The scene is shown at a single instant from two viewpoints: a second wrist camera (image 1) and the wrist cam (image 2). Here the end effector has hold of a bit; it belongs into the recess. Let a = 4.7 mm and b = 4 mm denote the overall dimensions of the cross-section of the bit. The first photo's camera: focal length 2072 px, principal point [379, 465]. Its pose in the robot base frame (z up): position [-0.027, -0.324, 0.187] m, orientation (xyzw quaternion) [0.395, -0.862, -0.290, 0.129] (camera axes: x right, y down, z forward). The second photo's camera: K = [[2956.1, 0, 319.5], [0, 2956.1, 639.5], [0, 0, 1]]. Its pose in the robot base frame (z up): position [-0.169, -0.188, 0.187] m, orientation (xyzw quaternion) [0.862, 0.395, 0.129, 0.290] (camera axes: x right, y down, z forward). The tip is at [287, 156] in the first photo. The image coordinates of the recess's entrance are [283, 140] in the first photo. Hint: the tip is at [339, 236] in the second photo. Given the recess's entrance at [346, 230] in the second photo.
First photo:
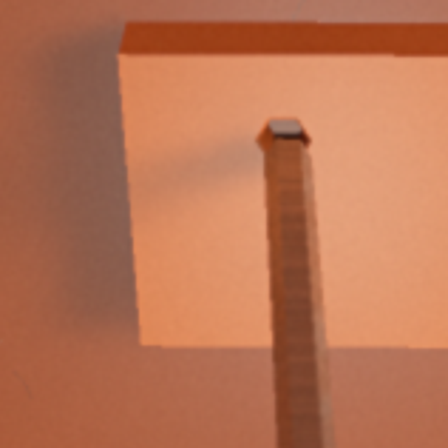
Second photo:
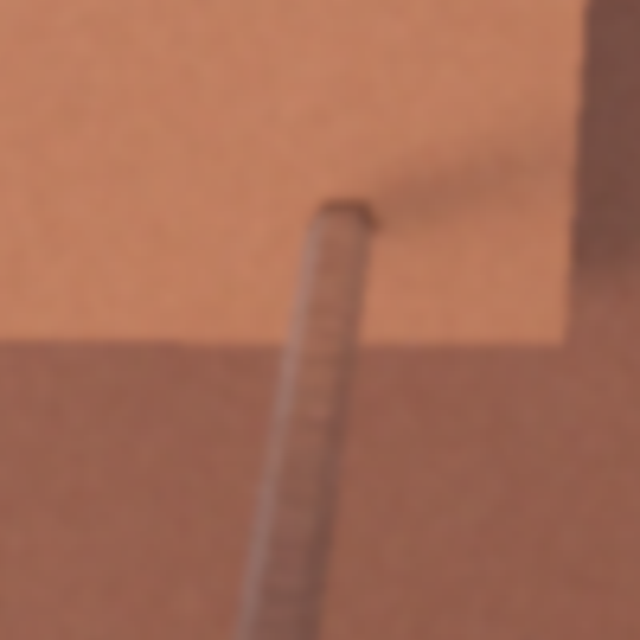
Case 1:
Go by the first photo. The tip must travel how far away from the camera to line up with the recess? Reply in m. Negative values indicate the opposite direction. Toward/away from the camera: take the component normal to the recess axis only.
-0.0006

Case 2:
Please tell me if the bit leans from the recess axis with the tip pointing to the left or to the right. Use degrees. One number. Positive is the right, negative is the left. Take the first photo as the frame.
-4

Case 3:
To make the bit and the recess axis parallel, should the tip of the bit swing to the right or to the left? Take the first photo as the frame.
Right

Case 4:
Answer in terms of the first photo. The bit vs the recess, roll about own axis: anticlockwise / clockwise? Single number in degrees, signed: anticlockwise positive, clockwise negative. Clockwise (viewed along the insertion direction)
-3

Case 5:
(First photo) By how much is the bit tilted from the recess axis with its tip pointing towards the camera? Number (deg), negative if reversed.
1

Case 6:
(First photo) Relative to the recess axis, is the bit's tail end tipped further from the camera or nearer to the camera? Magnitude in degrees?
Further, 1°
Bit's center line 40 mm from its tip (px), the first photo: [303, 403]
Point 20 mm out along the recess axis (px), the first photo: [273, 248]
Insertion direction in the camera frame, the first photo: [0.01, -0.60, 0.80]
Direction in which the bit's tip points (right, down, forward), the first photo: [-0.07, -0.61, 0.79]
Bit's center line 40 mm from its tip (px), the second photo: [287, 569]
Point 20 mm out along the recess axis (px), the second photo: [346, 385]
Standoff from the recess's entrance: 0.0020 m
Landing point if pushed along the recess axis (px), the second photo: [339, 221]
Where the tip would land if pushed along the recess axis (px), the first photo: [288, 146]
